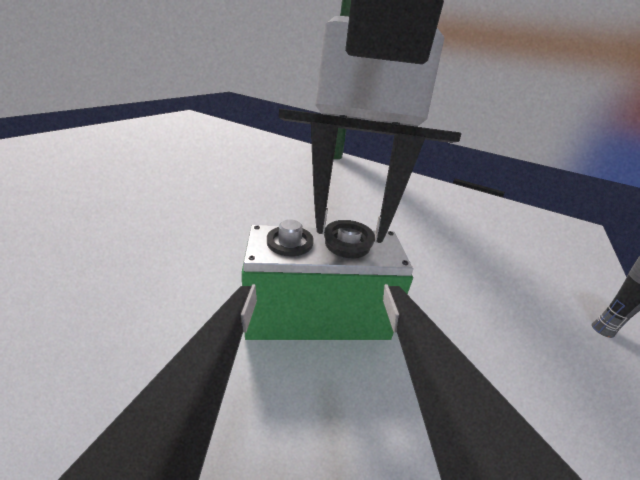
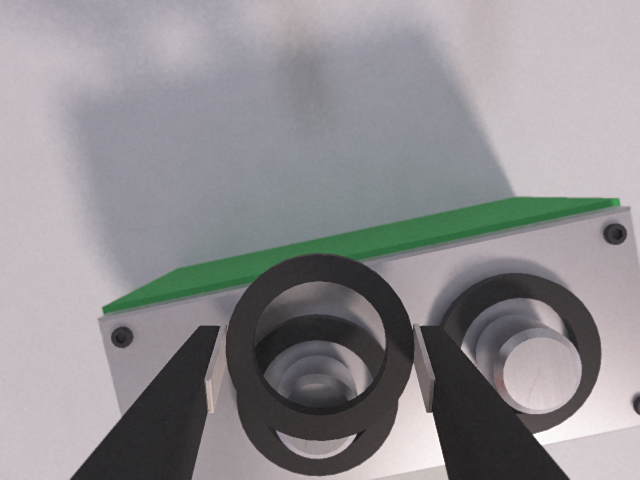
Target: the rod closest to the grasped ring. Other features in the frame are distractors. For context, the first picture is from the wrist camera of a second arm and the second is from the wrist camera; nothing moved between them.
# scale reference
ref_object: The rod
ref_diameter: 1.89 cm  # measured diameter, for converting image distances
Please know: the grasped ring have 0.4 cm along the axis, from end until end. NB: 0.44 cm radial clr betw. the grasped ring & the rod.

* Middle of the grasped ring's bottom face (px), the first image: (349, 237)
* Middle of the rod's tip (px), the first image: (350, 227)
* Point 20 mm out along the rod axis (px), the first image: (354, 205)
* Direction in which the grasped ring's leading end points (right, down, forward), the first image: [-0.10, 0.82, 0.56]
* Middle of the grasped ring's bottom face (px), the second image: (320, 343)
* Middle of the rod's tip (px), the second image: (317, 419)
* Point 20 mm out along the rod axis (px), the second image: (315, 463)
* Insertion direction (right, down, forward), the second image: [0.00, -0.08, 1.00]
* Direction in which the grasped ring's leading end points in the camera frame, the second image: [0.00, -0.07, 1.00]
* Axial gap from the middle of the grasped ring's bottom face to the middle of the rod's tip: 0.3 mm
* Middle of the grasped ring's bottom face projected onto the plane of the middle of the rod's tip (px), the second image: (320, 343)
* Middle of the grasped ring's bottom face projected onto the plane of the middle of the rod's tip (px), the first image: (348, 238)
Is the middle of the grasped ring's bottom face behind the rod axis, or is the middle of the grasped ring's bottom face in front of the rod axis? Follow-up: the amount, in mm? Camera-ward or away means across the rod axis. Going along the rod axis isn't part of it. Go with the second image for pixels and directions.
In front, 16.6 mm
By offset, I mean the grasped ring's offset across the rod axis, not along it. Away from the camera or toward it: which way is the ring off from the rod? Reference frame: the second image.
toward
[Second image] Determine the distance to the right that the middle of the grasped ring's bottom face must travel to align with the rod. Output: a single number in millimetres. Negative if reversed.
-0.3
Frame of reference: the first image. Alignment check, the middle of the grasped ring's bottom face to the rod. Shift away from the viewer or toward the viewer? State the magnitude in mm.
Away, 16.6 mm
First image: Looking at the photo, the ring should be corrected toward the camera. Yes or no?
No
